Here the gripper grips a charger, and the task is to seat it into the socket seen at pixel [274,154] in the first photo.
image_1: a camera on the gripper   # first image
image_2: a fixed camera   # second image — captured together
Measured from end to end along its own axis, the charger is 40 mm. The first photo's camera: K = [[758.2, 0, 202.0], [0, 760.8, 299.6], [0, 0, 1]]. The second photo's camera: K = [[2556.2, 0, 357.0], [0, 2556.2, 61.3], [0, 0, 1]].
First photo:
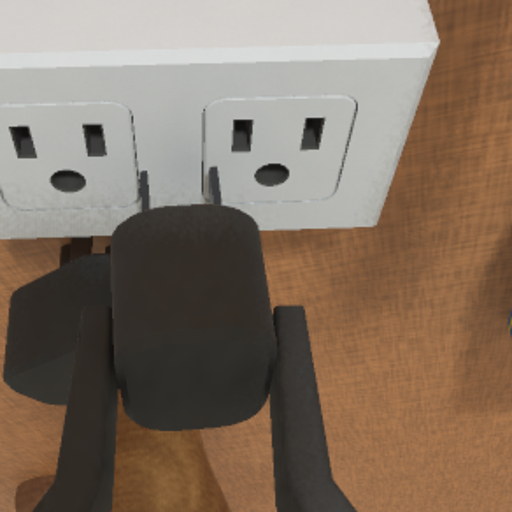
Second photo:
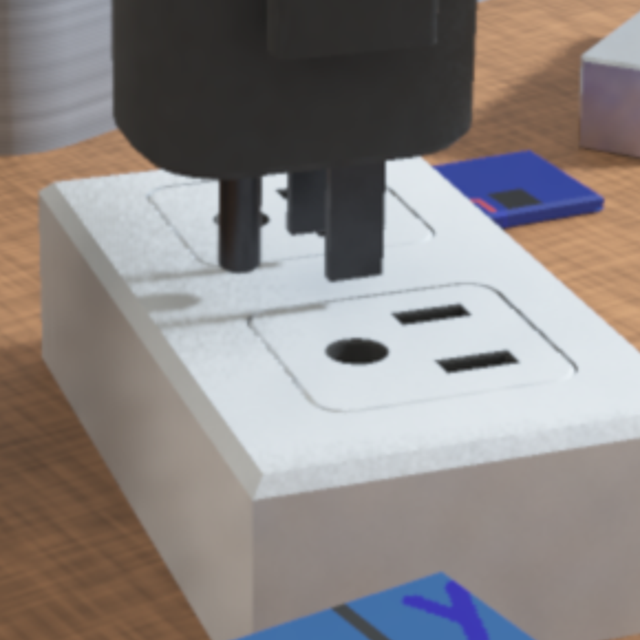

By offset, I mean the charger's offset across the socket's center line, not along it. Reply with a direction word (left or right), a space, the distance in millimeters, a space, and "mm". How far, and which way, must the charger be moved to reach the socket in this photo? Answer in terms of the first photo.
right 18.6 mm

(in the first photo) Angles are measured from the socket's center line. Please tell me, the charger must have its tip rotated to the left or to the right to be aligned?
To the right.

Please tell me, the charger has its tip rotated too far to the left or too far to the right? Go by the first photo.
Too far to the left.

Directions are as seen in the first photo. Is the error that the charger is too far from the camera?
Yes

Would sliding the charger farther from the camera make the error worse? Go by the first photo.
Yes
